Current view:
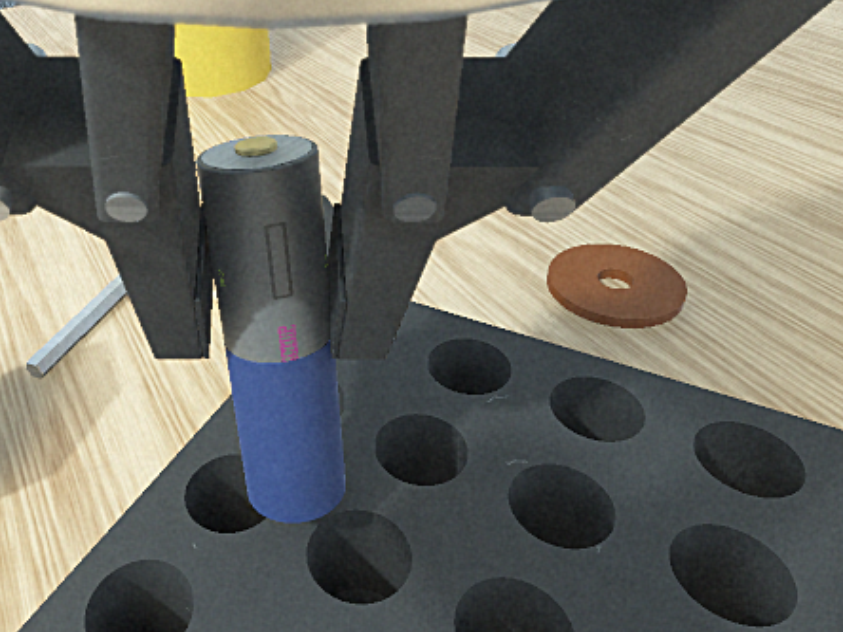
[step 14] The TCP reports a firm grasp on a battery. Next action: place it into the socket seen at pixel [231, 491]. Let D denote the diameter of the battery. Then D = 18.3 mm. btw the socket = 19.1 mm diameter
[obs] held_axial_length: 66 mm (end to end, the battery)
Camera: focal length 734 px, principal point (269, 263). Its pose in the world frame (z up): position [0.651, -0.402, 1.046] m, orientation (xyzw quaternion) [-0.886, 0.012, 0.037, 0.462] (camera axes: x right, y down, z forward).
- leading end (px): (296, 487)
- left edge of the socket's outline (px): (184, 498)
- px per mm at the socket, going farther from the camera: 4.1
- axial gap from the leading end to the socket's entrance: 7.8 mm
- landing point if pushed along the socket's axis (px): (298, 513)
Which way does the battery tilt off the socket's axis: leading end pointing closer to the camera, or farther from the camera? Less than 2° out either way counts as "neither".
closer
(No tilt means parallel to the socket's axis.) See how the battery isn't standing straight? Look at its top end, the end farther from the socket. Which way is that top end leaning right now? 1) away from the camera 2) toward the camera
1
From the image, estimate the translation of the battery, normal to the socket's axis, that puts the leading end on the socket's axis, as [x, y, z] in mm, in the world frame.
[-13.3, 5.7, 0.0]
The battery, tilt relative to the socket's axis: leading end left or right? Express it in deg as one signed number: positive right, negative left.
1
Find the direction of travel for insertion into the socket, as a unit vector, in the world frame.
[0.00, 0.00, -1.00]
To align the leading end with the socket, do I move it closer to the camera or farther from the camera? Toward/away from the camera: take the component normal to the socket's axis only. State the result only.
farther
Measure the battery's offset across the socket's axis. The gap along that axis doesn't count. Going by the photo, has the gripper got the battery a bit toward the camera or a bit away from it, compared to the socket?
A bit toward the camera, 7.3 mm.
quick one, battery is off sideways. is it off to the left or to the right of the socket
to the right
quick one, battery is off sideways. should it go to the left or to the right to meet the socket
to the left
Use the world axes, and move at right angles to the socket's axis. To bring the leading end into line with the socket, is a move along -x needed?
yes
